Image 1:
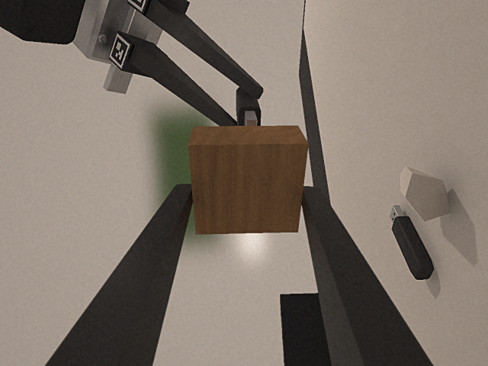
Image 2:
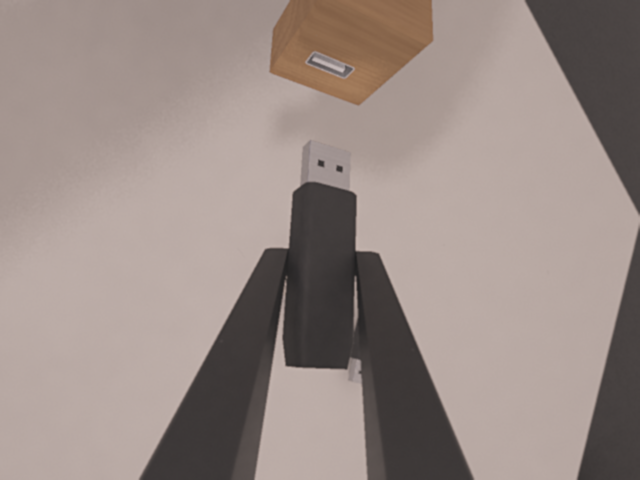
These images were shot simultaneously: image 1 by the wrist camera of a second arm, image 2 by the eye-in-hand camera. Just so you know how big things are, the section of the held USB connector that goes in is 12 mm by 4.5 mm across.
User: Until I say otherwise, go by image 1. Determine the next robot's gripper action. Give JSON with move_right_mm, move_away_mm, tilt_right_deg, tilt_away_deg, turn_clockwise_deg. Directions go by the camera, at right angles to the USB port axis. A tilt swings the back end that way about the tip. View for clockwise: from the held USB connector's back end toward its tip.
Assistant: {"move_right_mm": 0.1, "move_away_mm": 0.0, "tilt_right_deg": 0, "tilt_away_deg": 0, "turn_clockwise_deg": 0}

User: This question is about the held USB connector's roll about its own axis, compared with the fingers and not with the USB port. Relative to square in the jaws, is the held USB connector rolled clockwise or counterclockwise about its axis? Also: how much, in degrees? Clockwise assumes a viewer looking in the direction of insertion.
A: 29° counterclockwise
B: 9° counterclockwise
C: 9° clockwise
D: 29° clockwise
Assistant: D
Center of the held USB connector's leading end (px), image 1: (251, 133)
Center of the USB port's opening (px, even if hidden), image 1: (256, 161)
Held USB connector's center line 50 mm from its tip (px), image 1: (245, 100)
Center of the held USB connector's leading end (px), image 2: (326, 149)
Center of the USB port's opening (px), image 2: (330, 65)
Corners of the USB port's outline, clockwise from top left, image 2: (314, 52), (353, 68), (344, 77), (306, 62)
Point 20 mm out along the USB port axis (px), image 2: (327, 130)
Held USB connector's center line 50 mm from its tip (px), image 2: (317, 350)
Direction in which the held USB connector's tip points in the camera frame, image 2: [0.05, -0.96, 0.27]
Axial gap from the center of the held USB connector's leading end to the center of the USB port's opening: 25.3 mm
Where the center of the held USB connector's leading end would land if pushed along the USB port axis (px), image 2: (330, 65)
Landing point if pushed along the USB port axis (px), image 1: (256, 161)
